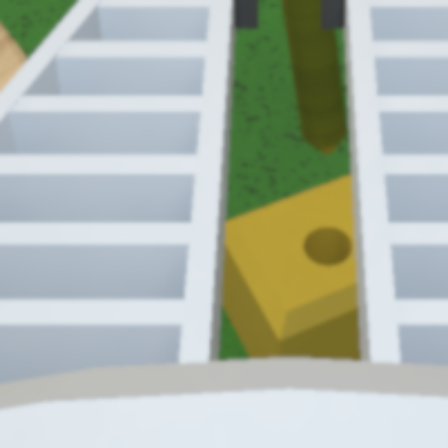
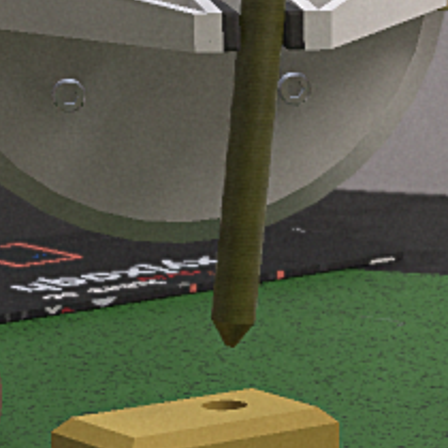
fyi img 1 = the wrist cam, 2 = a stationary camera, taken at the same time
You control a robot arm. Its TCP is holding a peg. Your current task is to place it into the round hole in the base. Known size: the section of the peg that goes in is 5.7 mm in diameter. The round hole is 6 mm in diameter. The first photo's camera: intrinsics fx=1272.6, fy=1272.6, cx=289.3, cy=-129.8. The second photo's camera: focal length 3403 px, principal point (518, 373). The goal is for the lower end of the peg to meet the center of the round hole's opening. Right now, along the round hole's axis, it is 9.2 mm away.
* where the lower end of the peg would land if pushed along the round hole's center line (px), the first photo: (326, 201)
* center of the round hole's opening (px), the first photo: (328, 246)
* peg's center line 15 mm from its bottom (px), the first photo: (314, 60)
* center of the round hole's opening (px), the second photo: (224, 405)
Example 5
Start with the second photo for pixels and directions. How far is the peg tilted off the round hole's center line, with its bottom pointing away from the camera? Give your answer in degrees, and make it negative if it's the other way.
-1
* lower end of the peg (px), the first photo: (327, 150)
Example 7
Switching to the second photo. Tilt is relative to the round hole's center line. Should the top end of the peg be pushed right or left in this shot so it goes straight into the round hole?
Left.
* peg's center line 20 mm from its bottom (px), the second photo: (245, 191)
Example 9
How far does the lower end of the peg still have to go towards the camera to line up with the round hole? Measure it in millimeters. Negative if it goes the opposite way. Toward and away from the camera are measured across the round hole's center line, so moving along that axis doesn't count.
-7.0
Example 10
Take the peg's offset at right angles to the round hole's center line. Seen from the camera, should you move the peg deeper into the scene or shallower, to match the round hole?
Deeper
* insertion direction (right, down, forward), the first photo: [0.00, 0.83, 0.55]
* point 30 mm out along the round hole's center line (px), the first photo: (332, 63)
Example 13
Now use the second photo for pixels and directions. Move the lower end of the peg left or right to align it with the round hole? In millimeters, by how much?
1.0 mm left
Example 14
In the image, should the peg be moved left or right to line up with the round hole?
Left
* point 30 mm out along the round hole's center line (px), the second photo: (219, 177)
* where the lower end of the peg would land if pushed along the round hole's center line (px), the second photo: (231, 416)
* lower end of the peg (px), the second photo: (230, 346)
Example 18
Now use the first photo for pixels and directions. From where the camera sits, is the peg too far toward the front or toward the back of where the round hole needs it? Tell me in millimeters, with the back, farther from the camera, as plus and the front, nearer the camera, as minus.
+7.0 mm
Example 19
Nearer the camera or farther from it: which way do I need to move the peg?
Nearer the camera.
